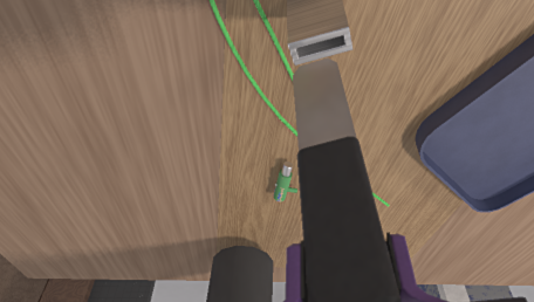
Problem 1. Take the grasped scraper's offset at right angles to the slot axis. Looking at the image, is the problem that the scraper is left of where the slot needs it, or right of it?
It's left of it.
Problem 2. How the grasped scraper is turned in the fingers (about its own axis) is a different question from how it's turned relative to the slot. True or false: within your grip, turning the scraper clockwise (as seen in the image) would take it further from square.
False
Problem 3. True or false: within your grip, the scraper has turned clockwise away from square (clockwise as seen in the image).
False
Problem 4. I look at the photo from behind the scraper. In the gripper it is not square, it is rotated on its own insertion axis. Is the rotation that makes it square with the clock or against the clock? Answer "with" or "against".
with
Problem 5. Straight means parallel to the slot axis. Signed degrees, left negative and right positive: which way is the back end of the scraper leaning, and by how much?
+2°
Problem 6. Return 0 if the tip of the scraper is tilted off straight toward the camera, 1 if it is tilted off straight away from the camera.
1
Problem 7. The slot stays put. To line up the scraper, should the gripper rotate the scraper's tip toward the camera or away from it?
Rotate the tip 3° toward the camera.
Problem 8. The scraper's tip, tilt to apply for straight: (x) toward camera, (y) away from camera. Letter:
x
